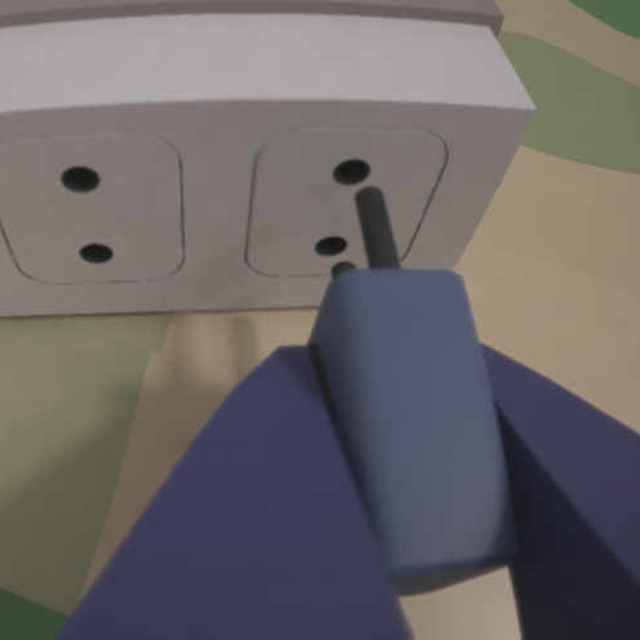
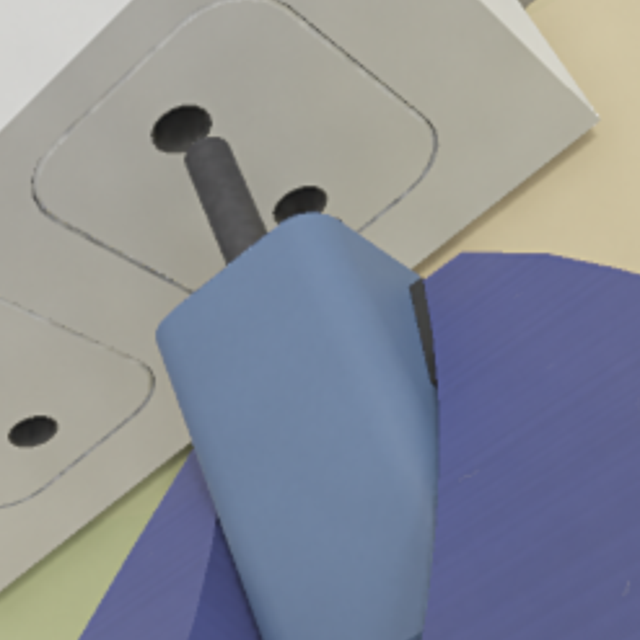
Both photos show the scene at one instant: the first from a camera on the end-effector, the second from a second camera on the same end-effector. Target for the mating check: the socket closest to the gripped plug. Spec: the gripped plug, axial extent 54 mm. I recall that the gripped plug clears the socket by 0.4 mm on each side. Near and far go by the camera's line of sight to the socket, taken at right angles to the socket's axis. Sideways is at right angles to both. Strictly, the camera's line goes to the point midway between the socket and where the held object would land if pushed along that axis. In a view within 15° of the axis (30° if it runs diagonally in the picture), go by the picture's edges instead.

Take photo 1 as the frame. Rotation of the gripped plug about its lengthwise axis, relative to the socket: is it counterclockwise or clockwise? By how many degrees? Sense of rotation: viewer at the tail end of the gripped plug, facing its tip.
clockwise, 0.8°
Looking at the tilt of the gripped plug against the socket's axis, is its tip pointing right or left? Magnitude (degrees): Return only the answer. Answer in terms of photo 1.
right, 1.3°
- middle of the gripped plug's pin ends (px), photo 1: [354, 232]
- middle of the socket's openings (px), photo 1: [340, 212]
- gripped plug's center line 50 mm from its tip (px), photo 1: [401, 555]
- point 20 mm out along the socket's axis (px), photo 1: [362, 318]
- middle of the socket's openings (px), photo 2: [243, 170]
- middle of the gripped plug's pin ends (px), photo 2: [266, 192]
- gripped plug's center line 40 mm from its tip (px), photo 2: [424, 542]
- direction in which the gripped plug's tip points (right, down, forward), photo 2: [-0.28, -0.79, 0.55]
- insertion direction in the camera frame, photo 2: [-0.29, -0.77, 0.56]
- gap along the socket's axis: 5 mm
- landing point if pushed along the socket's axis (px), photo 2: [251, 159]
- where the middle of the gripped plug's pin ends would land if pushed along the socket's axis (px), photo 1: [349, 210]
